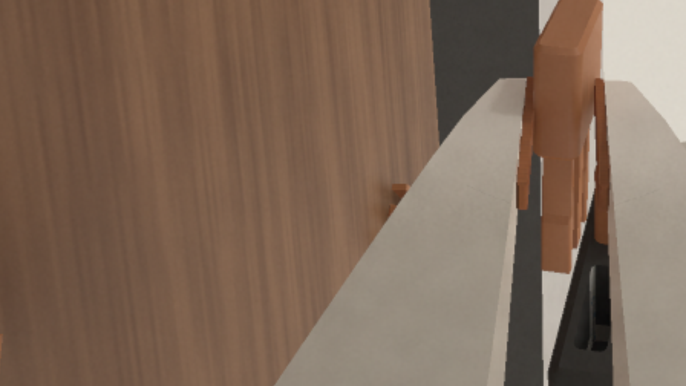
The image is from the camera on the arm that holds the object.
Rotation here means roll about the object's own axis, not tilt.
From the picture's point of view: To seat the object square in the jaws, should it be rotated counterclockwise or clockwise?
counterclockwise
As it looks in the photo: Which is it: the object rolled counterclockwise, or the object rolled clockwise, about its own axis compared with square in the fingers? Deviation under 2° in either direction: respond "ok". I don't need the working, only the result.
clockwise
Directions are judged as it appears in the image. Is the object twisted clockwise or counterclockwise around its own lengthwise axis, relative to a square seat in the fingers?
clockwise
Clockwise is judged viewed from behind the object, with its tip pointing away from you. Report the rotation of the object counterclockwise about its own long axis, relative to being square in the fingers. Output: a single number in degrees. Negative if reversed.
-10
